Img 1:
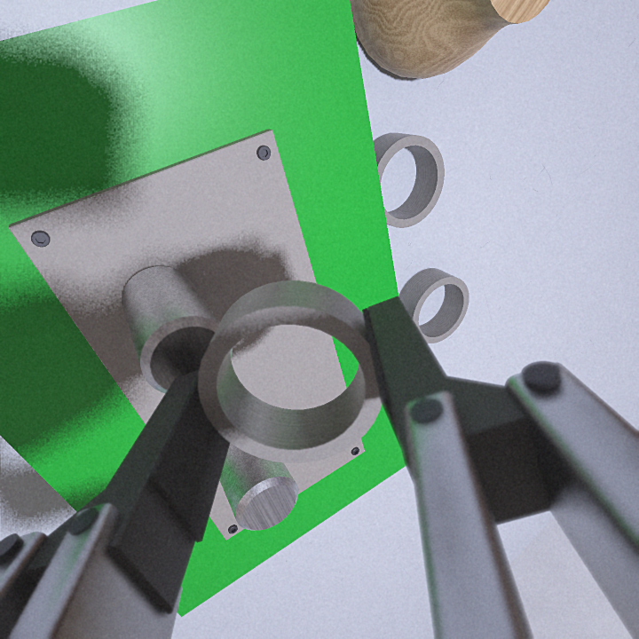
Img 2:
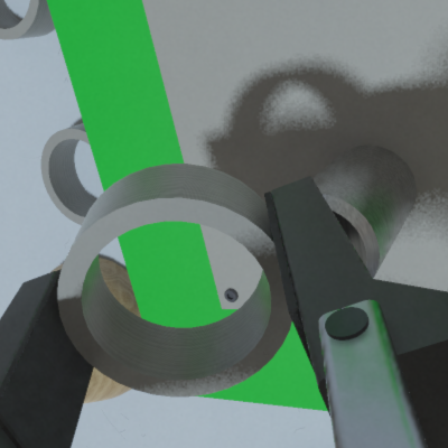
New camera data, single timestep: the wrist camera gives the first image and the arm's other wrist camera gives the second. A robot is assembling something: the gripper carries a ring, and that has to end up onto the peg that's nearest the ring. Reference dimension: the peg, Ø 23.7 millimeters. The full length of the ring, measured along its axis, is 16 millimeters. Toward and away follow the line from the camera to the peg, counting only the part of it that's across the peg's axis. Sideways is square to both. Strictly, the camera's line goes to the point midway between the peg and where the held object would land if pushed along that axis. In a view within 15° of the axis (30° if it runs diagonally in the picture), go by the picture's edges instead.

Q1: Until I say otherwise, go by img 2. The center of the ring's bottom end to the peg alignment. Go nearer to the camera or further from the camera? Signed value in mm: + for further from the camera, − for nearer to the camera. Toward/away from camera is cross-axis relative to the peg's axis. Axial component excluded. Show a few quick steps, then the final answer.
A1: Img 2: leading end at (181, 260), peg at (317, 252)
Img 1: leading end at (295, 356), peg at (190, 360)
Let g be the gap along the axis, d the offset away from img 2's camera, and s the offset downward in img 2
s ≈ -17.6 mm
In img 2 it looks 18.2 mm out along the axis: 0.51 g + 0.85 d + 0.13 s = 18.2
In img 1 it looks 10.6 mm out along the axis: 0.53 g - 0.51 d - 0.67 s = 10.6
Solving: g = 13.3 mm, d = 16.1 mm
Final answer: -16.1

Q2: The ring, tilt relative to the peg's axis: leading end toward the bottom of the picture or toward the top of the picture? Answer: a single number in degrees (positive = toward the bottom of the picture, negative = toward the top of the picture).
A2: -23

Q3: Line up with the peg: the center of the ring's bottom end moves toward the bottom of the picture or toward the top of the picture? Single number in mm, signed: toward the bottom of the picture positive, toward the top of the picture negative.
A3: 17.6

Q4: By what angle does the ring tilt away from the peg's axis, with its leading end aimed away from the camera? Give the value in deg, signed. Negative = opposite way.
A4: 16
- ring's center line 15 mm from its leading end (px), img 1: (291, 388)
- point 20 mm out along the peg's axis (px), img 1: (211, 403)
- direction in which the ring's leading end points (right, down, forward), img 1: [0.00, -0.42, 0.91]
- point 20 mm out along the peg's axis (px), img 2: (279, 298)
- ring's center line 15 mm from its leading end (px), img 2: (176, 302)
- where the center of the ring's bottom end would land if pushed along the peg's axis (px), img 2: (212, 236)
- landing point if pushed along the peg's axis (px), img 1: (275, 334)
